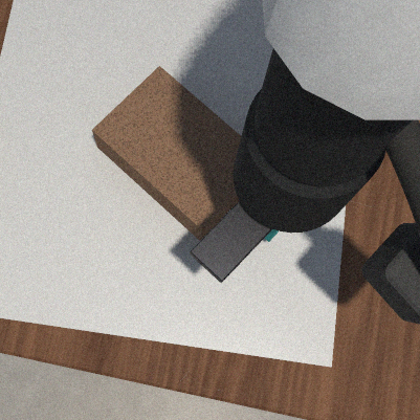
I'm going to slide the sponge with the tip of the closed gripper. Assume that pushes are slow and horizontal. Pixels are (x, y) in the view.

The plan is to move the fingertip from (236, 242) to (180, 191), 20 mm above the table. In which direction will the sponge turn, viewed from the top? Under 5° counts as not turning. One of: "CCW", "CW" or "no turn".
CW
